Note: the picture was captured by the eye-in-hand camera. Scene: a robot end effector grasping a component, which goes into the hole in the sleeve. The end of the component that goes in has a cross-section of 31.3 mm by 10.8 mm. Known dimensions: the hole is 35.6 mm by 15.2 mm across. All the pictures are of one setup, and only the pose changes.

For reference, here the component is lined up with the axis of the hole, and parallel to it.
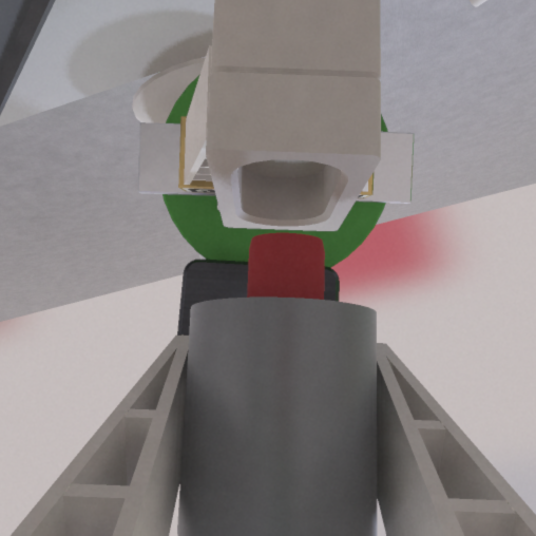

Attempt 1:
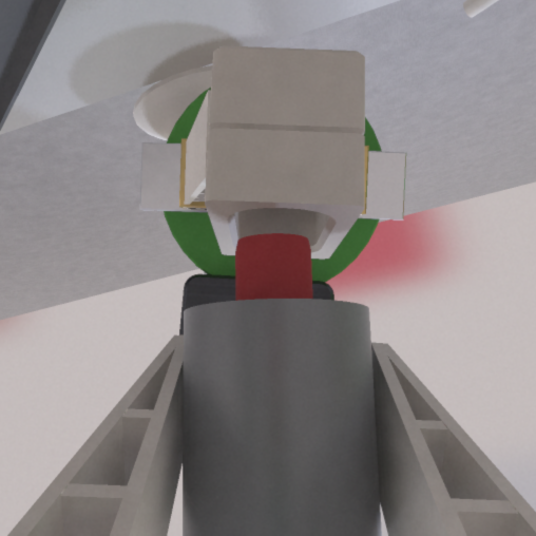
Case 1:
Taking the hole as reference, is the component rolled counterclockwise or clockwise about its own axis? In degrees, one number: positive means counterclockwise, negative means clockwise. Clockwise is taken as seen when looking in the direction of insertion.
4
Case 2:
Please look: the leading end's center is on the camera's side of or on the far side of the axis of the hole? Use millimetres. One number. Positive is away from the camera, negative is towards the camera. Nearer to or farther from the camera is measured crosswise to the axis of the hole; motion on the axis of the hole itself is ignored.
-8.1
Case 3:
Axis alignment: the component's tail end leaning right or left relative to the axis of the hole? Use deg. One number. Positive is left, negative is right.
-3
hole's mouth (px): (279, 235)
